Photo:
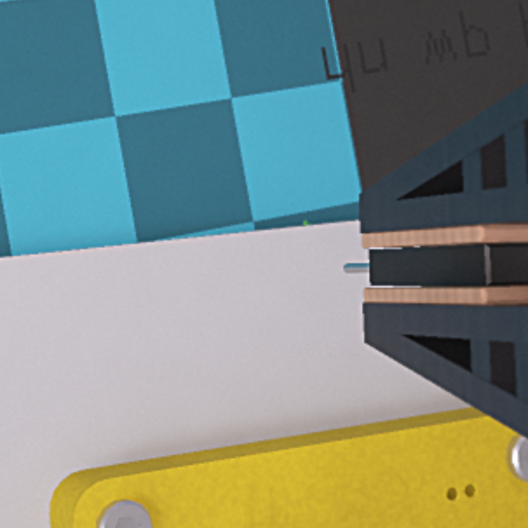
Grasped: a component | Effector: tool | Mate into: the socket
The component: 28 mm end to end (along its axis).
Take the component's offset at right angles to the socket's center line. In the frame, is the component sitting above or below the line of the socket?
Above

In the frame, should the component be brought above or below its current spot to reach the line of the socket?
Below

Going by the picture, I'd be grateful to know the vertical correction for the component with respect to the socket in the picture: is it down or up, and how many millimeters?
Down, 23.0 mm

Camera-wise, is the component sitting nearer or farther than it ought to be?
nearer

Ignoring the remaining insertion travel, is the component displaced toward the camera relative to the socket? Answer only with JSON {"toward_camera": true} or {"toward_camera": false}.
{"toward_camera": true}
